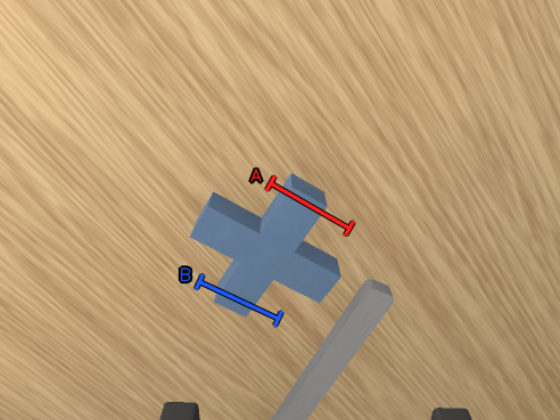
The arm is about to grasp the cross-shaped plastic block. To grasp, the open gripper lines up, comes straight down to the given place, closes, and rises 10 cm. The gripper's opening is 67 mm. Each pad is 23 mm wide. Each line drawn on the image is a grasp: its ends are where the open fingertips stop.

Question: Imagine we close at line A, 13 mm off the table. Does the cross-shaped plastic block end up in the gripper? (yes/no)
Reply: yes
